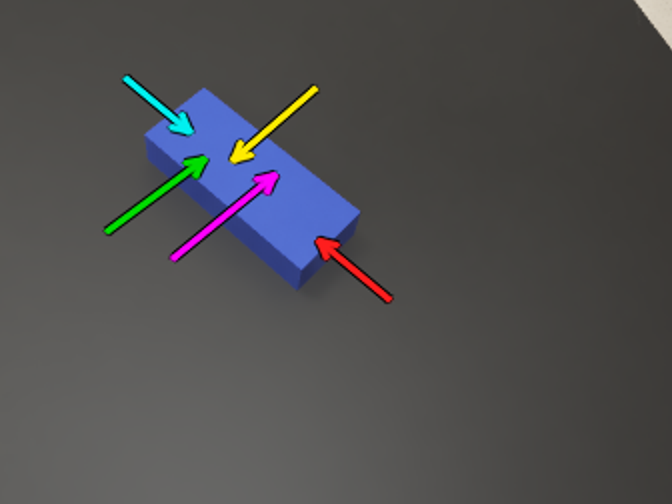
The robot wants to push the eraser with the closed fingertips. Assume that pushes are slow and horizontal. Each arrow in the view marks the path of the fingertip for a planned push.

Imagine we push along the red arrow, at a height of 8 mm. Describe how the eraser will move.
It slides along with almost no turn.
